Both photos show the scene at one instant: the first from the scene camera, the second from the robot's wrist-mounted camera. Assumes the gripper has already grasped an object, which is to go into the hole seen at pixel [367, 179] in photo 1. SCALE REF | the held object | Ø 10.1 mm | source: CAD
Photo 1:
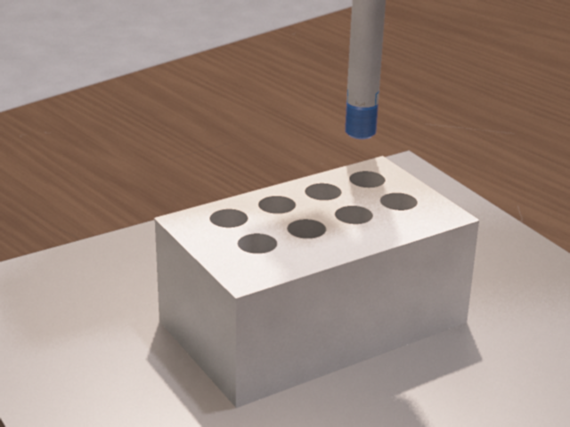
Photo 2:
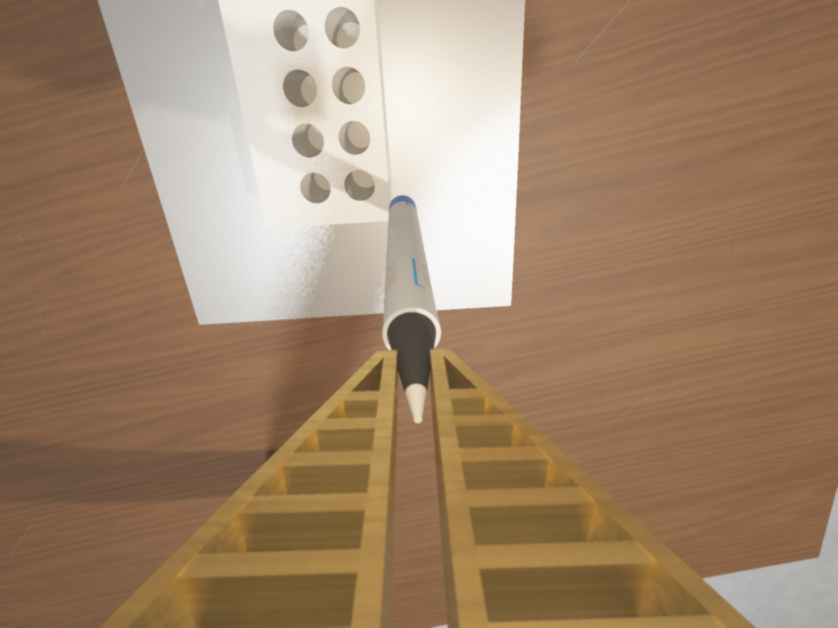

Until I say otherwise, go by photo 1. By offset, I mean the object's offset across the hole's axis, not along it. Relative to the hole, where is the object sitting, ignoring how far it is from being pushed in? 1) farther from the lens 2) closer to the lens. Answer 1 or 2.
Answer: 1
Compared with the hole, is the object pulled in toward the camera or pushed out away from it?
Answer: Pushed out
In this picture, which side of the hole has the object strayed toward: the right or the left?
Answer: It has strayed toward the left.
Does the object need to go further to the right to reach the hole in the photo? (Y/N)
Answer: Y
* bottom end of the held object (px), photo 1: [360, 134]
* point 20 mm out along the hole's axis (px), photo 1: [370, 120]
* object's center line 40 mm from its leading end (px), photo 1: [368, 13]
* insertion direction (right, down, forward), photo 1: [-0.02, 0.87, 0.49]
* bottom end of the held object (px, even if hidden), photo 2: [402, 208]
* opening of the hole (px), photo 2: [359, 185]
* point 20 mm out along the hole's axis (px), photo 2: [354, 196]
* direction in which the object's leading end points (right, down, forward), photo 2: [-0.05, -0.46, 0.89]
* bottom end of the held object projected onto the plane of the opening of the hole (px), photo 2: [402, 204]
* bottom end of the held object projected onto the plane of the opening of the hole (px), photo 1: [359, 154]
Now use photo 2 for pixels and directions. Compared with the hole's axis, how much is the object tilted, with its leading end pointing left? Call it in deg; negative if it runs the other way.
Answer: 1
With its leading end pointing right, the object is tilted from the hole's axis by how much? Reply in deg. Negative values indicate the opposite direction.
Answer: -1
